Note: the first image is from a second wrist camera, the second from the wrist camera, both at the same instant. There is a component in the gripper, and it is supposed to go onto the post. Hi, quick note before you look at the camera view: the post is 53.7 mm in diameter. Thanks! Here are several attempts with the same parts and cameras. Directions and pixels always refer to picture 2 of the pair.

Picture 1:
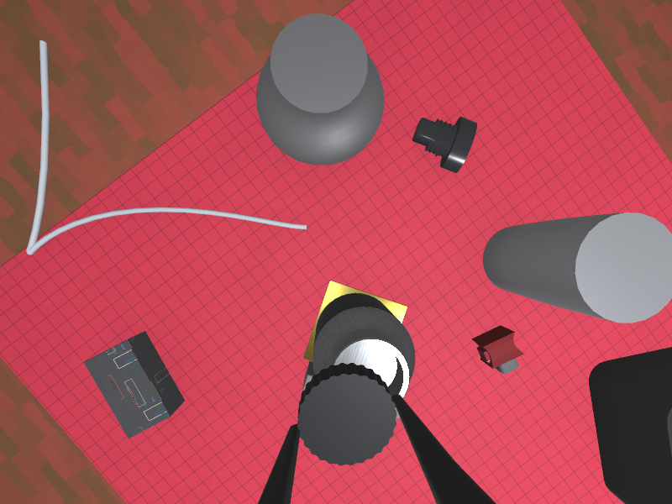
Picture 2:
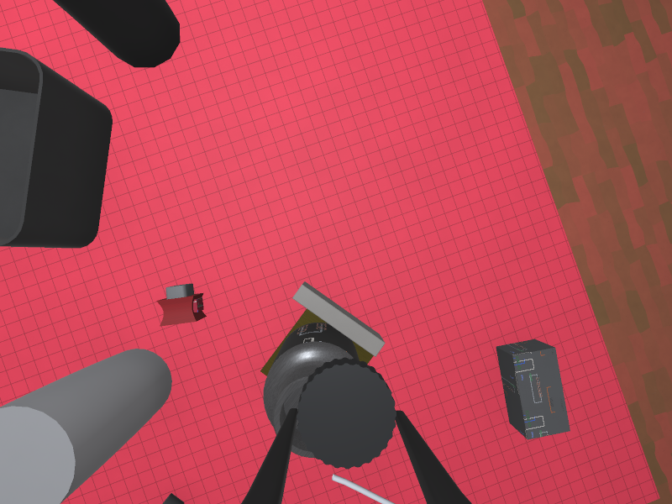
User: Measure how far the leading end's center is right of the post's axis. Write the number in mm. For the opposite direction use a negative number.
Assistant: 20.8
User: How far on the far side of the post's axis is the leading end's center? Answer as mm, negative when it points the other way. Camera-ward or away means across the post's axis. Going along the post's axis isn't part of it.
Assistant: -10.0
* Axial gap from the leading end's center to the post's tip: 4.6 mm

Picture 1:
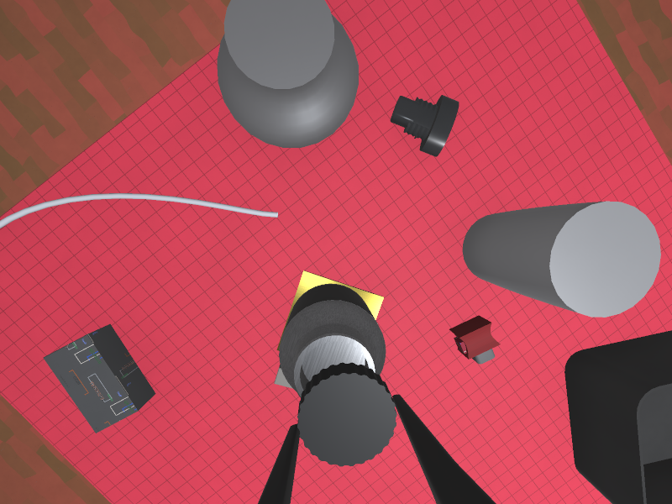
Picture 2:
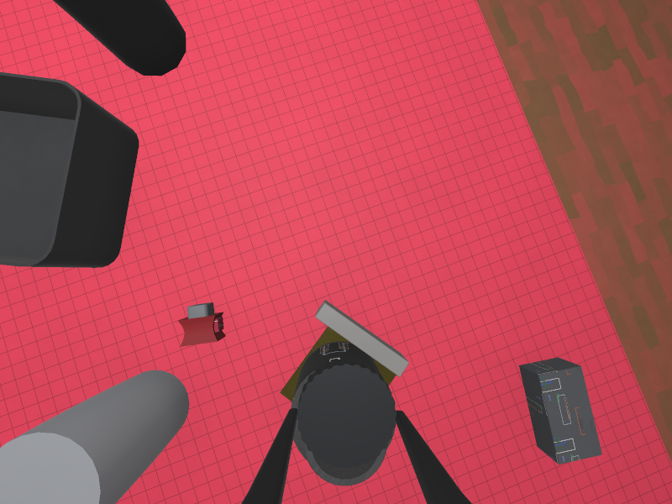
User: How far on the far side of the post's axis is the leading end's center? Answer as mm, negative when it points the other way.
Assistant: -22.7
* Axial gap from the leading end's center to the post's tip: 0.2 mm

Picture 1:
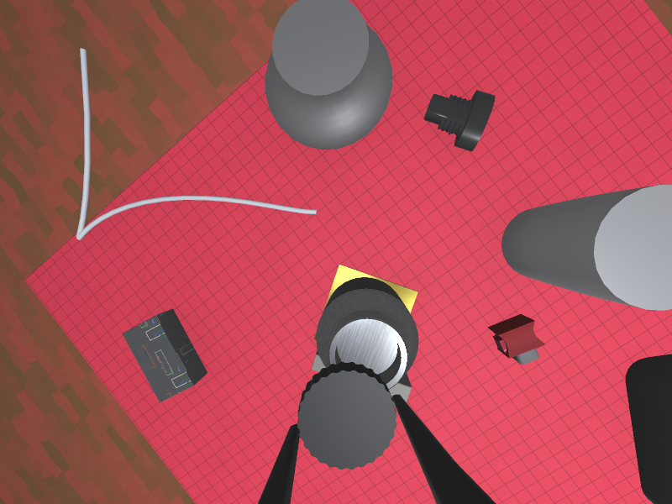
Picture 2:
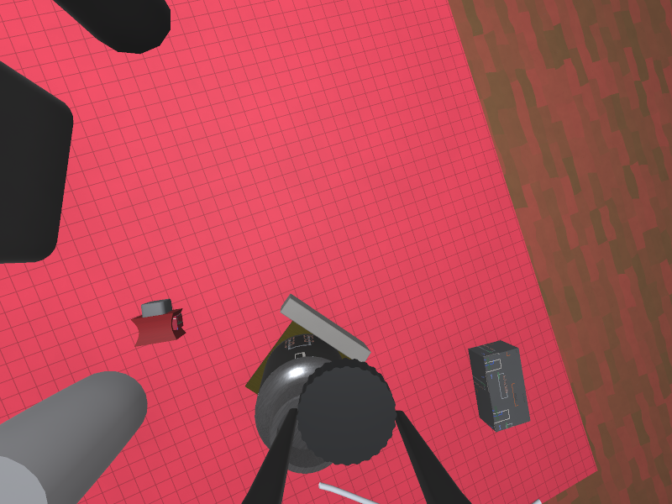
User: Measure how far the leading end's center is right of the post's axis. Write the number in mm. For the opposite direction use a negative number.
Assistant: 26.4
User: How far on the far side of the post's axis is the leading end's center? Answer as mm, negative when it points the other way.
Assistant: -19.0
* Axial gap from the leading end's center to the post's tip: 10.2 mm

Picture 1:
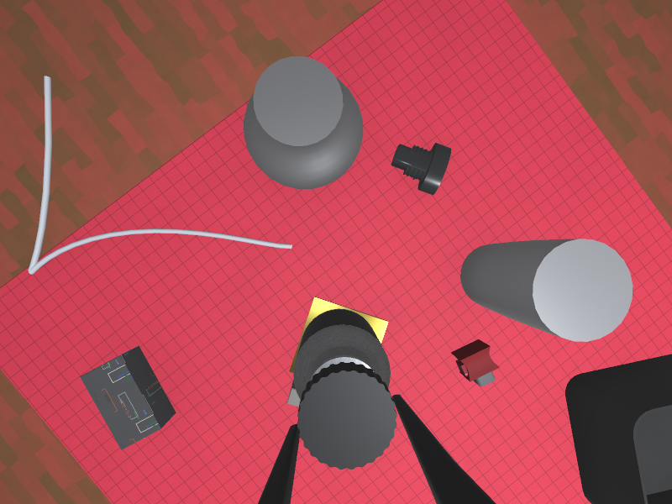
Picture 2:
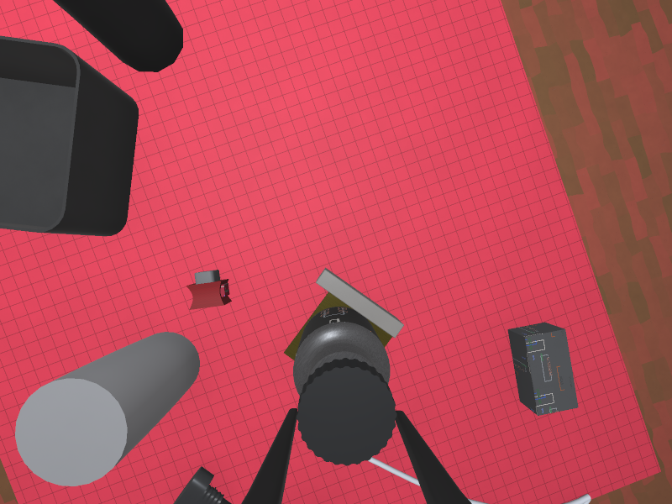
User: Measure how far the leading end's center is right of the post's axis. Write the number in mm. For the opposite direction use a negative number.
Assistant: 0.0
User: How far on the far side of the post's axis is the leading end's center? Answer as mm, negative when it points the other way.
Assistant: 0.0
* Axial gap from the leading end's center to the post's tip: 17.0 mm

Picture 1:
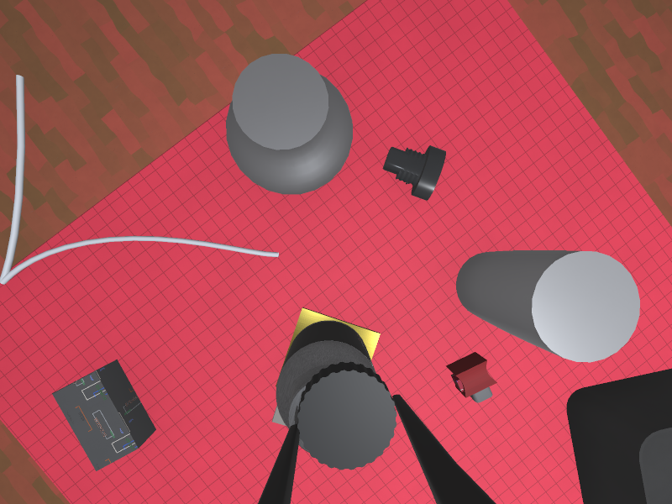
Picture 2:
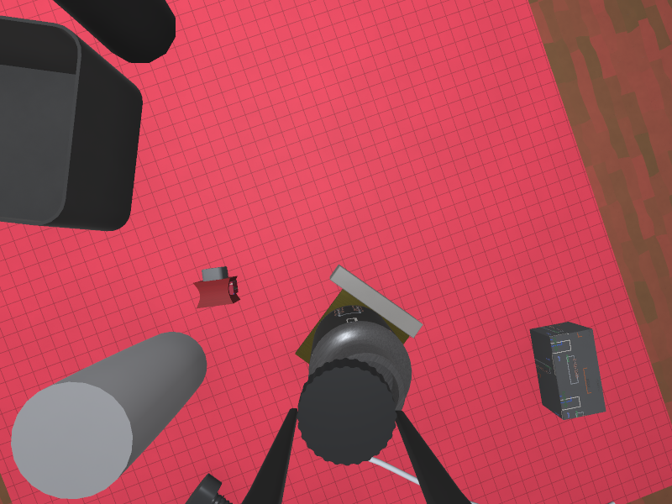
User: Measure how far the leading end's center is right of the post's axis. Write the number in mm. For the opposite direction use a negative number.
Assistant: -13.7
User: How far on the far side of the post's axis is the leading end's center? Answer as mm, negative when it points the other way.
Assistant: 1.8
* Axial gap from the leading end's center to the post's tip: 3.5 mm
